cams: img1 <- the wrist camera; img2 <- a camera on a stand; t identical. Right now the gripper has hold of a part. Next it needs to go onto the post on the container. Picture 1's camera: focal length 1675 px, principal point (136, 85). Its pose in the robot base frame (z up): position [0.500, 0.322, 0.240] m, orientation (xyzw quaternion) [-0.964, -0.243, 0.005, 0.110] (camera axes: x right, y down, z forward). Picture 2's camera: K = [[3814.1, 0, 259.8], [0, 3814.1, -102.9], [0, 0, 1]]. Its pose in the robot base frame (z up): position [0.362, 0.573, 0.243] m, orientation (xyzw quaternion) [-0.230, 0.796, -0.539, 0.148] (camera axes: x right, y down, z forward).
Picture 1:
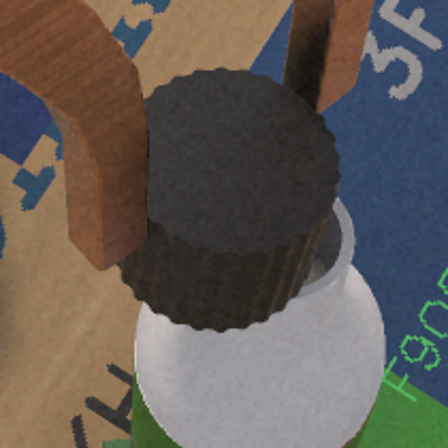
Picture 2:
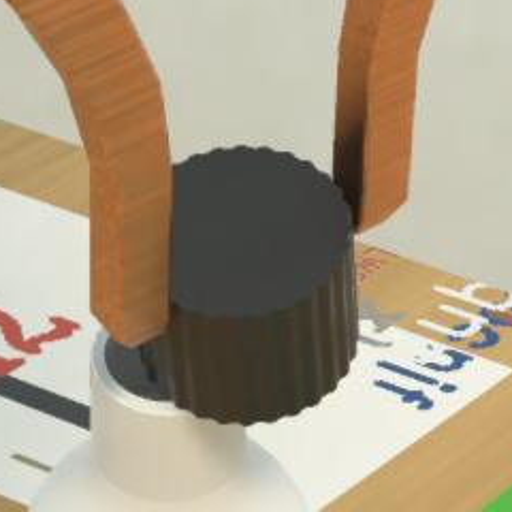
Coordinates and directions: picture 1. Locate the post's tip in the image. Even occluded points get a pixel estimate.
(282, 234)
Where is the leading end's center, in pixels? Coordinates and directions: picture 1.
(211, 239)
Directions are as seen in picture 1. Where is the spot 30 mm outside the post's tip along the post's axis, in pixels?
(320, 49)
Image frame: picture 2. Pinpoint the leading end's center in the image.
(248, 338)
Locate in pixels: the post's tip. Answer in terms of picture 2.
(169, 353)
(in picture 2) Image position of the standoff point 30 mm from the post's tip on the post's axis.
(169, 81)
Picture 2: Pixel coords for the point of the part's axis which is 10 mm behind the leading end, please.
(241, 256)
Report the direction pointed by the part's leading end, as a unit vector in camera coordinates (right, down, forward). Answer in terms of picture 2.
[0.06, 0.72, 0.69]
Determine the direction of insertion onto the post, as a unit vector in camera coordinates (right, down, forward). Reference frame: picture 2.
[-0.02, 0.76, 0.65]
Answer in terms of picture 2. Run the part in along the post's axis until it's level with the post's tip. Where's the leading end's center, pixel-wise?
(248, 348)
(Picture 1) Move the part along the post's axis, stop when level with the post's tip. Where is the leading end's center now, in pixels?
(210, 245)
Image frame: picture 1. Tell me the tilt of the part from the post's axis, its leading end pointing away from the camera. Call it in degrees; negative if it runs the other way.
-4
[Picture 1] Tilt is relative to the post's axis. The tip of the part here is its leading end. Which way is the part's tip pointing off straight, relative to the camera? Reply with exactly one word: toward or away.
toward
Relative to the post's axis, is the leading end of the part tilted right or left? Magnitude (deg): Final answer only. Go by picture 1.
left, 3°
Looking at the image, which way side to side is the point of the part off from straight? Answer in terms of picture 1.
Left
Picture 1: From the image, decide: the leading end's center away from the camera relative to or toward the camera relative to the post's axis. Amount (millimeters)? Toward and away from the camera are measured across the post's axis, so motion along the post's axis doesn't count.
toward, 2.2 mm
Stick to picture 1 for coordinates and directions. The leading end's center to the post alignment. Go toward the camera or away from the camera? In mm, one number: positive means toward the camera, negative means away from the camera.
-2.2
